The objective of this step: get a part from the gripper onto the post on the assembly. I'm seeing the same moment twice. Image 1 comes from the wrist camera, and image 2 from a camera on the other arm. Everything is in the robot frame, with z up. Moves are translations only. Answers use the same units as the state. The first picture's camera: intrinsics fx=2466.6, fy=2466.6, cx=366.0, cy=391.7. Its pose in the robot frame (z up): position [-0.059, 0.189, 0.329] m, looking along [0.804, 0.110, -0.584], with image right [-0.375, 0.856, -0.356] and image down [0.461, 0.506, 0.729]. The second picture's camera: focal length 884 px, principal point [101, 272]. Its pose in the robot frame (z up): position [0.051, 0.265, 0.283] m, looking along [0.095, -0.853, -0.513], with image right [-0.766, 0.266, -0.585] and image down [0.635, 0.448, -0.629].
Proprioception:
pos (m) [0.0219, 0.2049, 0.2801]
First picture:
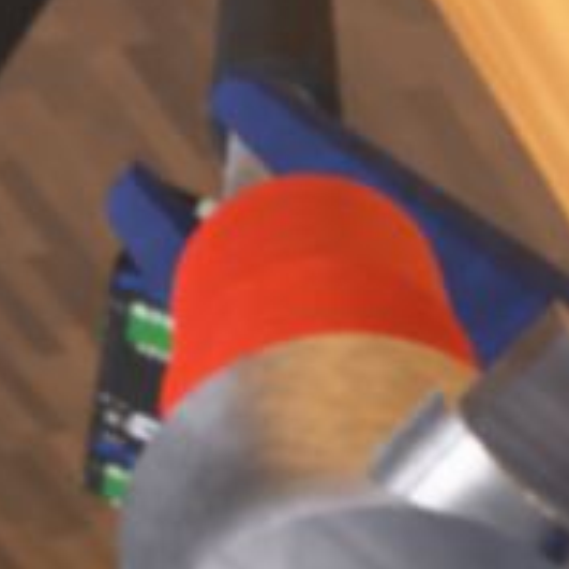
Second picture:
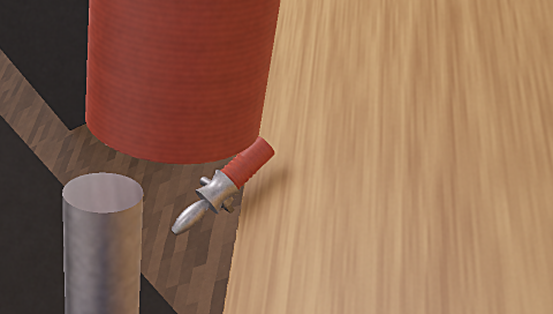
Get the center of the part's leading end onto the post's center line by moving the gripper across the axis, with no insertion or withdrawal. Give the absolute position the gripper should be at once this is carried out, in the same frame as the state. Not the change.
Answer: [0.0271, 0.2064, 0.2836]
